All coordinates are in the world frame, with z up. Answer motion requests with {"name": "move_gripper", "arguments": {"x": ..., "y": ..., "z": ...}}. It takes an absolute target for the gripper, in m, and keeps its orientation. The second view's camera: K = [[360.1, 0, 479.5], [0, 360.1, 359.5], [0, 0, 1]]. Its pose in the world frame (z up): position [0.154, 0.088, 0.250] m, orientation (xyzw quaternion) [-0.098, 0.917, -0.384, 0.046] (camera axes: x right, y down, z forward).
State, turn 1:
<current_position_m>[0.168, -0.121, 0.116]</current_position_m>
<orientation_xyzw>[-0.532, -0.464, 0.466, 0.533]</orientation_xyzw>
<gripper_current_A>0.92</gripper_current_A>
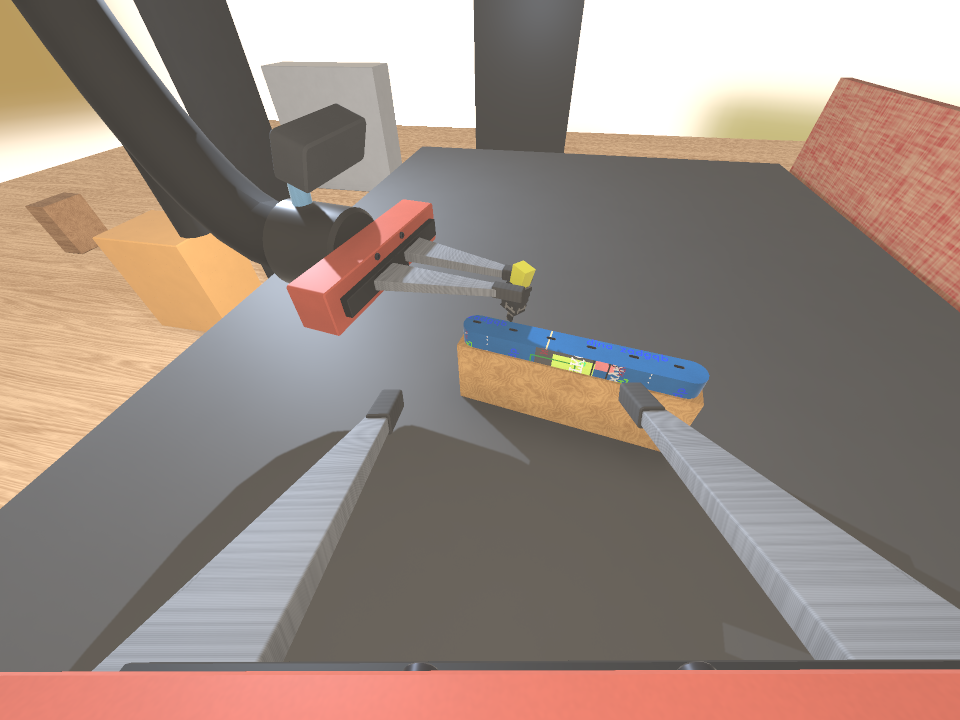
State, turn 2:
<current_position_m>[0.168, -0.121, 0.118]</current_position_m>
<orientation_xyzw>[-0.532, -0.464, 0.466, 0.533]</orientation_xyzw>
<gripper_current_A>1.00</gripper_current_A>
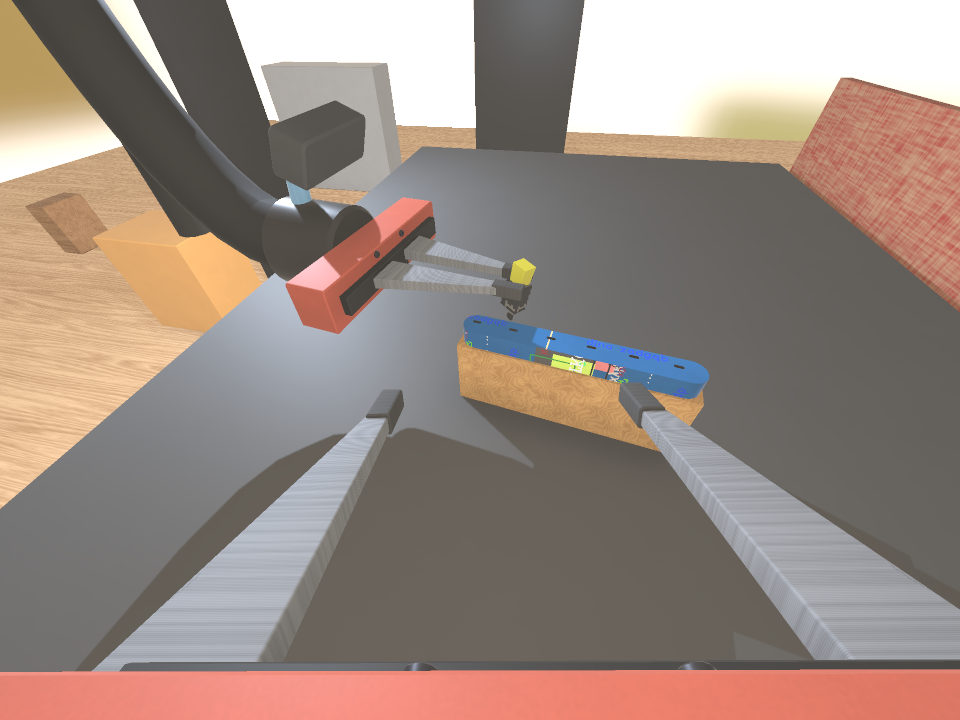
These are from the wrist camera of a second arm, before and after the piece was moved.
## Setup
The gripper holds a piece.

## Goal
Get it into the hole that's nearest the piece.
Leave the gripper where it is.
{"name": "move_gripper", "arguments": {"x": 0.168, "y": -0.121, "z": 0.118}}
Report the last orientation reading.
[-0.532, -0.464, 0.466, 0.533]
